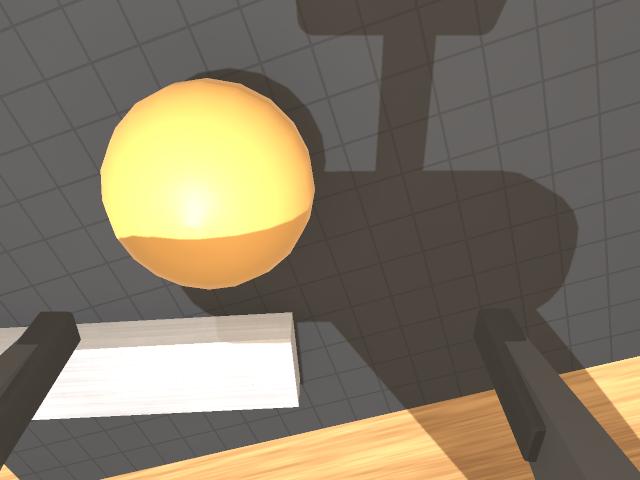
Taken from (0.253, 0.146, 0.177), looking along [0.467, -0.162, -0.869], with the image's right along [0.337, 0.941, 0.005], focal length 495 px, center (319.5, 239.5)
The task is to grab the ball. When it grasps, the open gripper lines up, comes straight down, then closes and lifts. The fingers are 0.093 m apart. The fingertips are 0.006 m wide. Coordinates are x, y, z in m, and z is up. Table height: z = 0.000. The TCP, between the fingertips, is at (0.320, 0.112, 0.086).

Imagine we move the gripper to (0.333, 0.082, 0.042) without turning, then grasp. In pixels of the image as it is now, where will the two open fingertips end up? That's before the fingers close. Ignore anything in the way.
(79, 293) and (357, 292)

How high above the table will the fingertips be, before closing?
0.042 m

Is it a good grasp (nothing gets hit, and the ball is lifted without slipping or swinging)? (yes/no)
no
